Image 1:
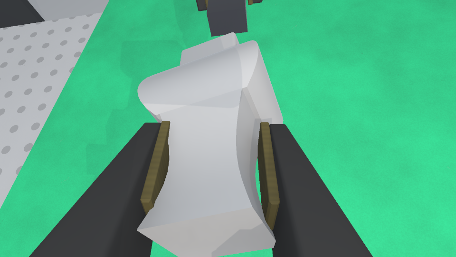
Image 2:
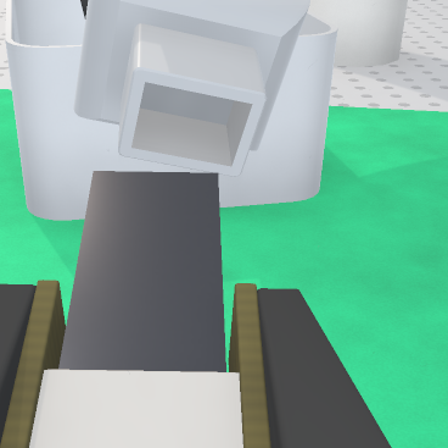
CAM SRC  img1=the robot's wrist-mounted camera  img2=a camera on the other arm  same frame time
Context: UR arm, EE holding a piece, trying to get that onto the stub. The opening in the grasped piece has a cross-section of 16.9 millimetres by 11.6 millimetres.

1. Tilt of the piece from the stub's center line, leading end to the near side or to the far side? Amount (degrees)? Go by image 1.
Far side, 1 degree

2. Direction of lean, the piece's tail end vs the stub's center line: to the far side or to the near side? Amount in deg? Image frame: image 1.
Near side, 1 degree

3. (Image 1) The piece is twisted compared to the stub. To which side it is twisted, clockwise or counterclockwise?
Counterclockwise

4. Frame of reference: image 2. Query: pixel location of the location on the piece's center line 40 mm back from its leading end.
(183, 18)

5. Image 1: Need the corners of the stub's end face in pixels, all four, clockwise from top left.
(206, 13), (245, 7), (247, 31), (211, 36)

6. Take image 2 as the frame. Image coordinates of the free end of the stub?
(156, 206)

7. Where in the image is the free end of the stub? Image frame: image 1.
(227, 22)

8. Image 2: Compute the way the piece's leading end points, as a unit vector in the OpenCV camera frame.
[0.03, 0.72, -0.69]

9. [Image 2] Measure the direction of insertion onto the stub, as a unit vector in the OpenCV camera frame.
[-0.01, 0.71, -0.70]

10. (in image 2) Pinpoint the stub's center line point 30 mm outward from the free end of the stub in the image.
(163, 97)

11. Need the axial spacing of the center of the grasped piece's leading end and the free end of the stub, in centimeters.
2.31 cm

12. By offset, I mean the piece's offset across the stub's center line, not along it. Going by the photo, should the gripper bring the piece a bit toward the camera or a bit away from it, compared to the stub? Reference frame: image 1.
A bit toward the camera, 2.2 mm.

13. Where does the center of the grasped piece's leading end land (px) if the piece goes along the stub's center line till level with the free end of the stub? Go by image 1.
(217, 26)

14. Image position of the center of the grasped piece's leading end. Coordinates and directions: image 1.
(215, 58)

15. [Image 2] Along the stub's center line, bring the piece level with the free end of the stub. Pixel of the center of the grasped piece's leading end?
(189, 214)

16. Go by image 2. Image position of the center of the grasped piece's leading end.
(190, 126)

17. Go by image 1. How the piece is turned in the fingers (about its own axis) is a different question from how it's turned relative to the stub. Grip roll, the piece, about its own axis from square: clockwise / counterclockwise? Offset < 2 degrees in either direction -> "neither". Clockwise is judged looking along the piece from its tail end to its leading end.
Counterclockwise

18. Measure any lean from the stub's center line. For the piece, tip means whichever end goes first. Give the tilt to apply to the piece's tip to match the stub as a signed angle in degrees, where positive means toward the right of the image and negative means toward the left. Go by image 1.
+2°

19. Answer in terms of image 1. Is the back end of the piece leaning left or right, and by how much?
Right, 2°

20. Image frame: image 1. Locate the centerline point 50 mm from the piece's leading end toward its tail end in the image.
(214, 169)

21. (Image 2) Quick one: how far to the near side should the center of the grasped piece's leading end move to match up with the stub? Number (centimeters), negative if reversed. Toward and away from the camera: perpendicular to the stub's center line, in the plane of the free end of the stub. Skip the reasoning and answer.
0.11

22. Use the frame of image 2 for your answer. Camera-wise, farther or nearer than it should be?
Farther
